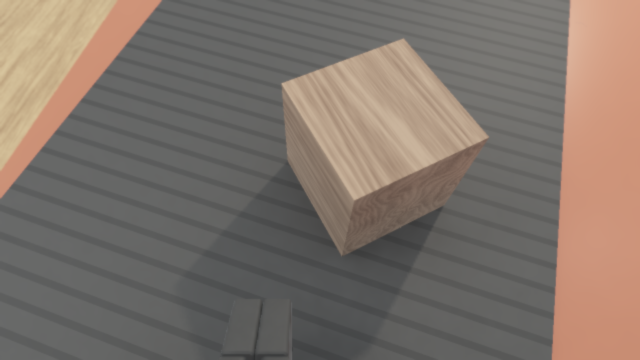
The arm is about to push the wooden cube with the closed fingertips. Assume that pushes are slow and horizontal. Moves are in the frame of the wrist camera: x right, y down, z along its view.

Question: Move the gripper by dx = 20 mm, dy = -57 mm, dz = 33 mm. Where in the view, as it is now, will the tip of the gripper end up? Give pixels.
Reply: (321, 163)

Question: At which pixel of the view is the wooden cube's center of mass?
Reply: (371, 151)

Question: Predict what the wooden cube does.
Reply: It slides, and turns clockwise by about 20° (seen from above).
